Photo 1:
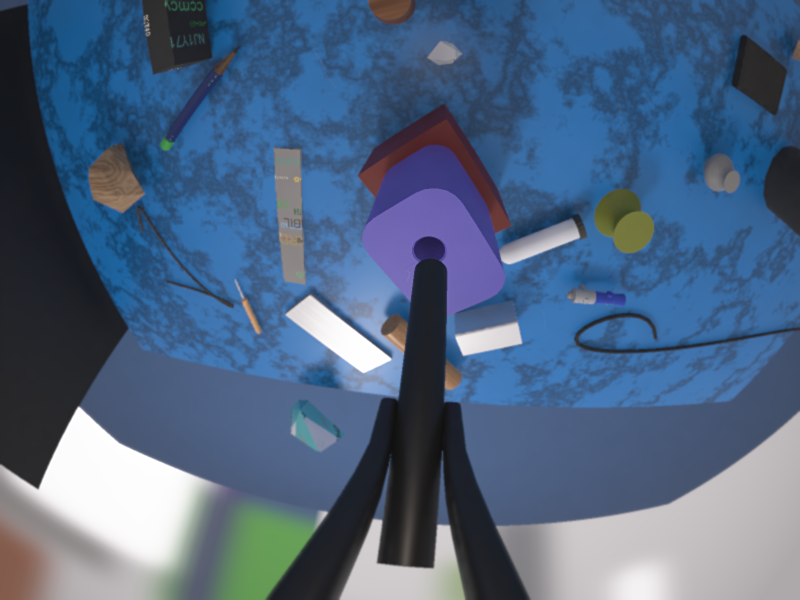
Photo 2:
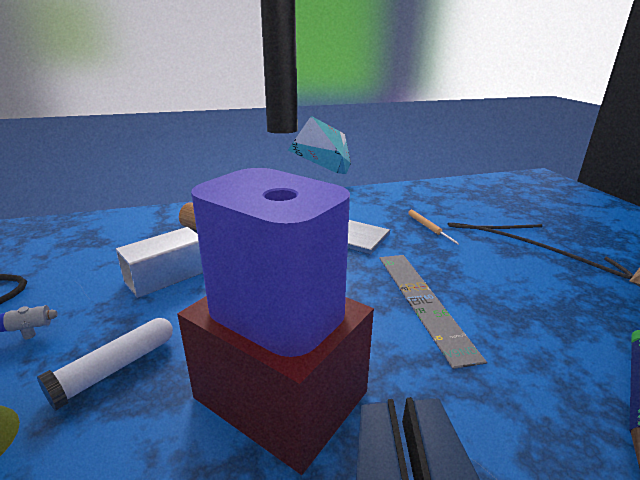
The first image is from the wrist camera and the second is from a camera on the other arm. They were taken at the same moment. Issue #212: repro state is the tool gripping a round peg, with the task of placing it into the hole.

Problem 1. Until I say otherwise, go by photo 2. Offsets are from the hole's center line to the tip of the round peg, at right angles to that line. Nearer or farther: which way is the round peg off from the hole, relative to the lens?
Nearer

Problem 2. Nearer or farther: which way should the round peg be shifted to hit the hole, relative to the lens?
Farther

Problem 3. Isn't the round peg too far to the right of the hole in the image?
Yes

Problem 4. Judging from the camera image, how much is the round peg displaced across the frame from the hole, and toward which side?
1.6 mm toward the right

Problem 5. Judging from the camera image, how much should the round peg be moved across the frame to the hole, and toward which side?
1.6 mm toward the left

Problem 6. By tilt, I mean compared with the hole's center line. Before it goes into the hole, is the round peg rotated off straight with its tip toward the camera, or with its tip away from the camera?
It's rotated with its tip toward the camera.

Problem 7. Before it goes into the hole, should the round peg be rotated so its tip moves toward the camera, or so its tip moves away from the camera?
It should be rotated so its tip moves away from the camera.
